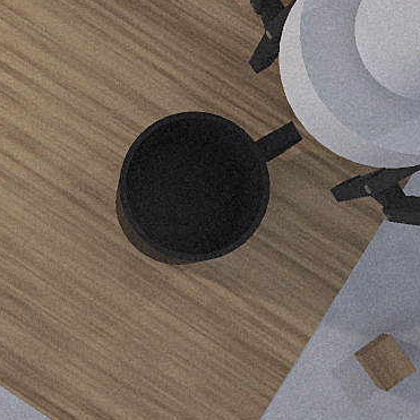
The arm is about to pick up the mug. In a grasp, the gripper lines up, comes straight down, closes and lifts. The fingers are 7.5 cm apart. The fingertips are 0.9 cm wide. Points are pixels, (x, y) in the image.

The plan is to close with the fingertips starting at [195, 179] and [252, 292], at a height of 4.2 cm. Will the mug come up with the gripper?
Yes
